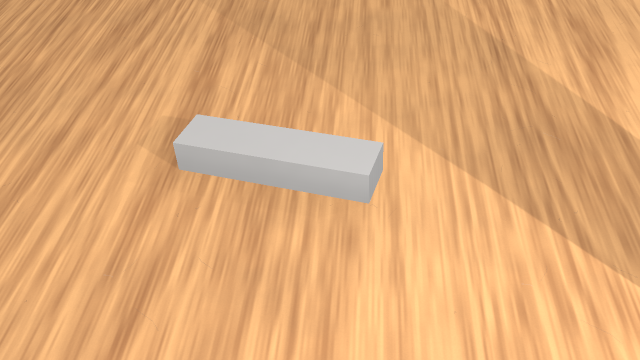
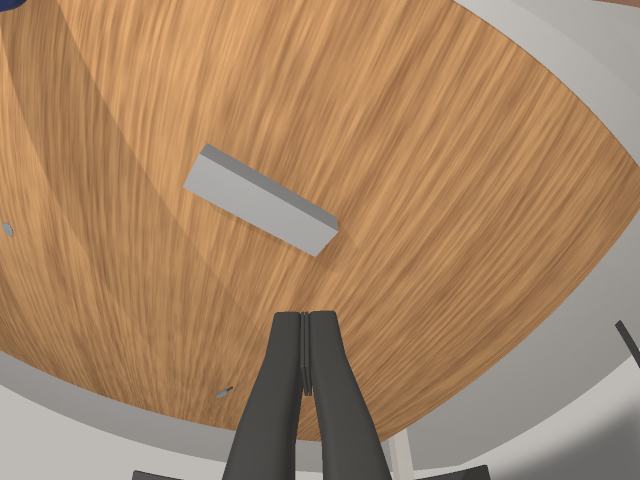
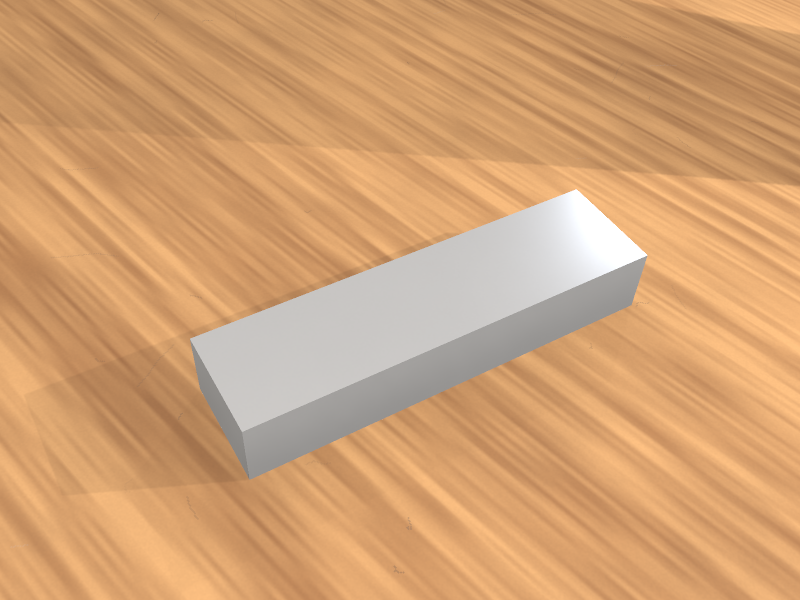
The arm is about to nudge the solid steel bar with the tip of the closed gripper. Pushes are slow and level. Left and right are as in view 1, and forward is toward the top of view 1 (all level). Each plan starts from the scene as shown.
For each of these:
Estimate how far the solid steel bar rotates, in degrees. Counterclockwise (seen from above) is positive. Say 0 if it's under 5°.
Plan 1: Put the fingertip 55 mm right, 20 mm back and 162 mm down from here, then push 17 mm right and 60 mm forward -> 24
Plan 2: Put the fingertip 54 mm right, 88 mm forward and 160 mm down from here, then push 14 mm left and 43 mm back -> -26
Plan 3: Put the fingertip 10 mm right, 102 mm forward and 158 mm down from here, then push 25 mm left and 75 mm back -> 49
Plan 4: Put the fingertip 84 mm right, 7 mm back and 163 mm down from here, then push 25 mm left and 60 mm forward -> 29
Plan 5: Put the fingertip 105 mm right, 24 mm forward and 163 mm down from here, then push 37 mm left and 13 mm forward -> 0
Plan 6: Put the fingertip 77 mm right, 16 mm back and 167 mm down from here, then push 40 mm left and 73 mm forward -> 36
